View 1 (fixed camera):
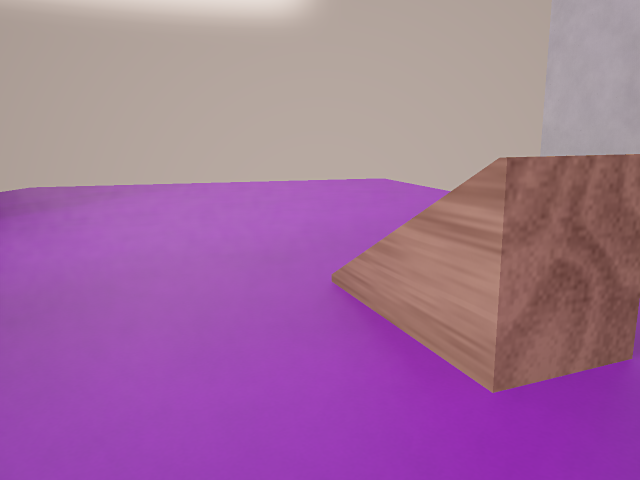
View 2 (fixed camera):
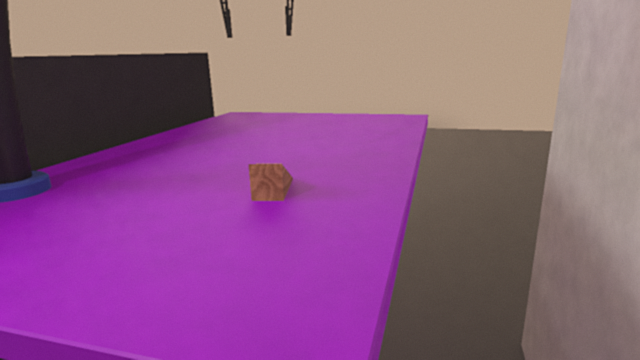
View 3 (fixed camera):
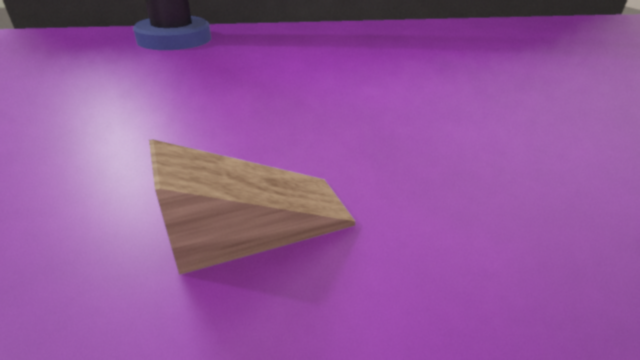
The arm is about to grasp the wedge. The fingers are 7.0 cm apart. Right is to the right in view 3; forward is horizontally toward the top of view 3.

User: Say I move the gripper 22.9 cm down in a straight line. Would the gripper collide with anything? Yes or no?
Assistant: Yes
